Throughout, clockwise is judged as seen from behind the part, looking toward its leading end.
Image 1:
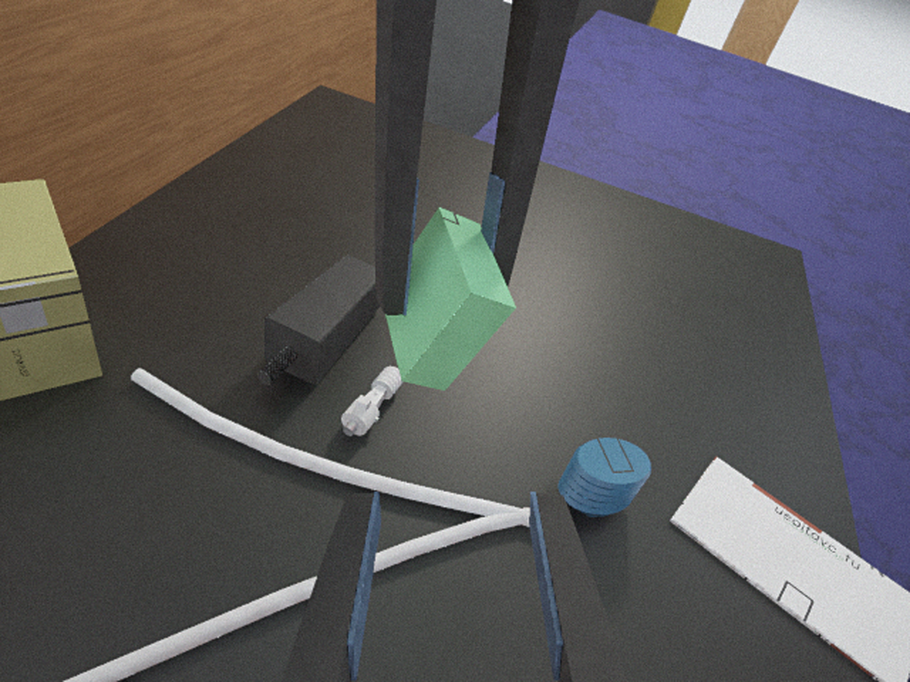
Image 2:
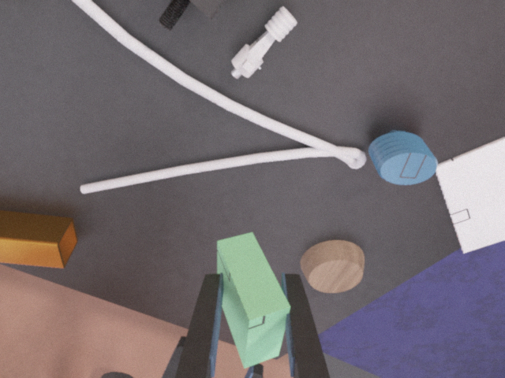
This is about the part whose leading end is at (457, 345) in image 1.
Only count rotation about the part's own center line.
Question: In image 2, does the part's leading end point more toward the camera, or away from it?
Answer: away

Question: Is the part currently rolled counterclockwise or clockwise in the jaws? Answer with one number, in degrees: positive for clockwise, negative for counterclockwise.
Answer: -21

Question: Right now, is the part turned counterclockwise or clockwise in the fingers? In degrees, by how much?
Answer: 21° counterclockwise
